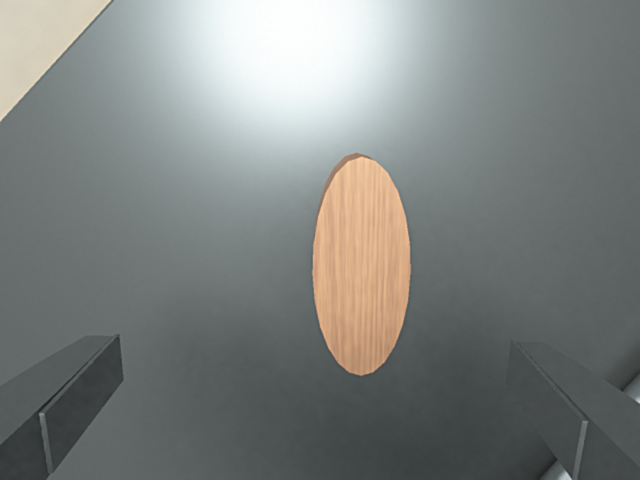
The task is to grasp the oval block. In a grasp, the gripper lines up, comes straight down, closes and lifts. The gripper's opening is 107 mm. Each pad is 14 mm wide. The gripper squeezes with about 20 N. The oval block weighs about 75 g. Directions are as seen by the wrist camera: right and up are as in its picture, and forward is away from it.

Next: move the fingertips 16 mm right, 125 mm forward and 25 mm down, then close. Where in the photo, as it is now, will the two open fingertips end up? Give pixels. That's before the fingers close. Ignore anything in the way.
(249, 345) and (444, 347)

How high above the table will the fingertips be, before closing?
11 mm

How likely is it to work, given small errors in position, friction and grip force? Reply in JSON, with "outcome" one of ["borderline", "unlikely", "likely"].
{"outcome": "borderline"}

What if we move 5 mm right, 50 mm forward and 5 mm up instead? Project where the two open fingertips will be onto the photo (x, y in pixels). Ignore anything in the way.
(191, 310) and (468, 315)

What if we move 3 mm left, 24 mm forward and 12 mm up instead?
(145, 300) and (469, 305)

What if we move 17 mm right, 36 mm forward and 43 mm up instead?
(212, 208) and (513, 213)
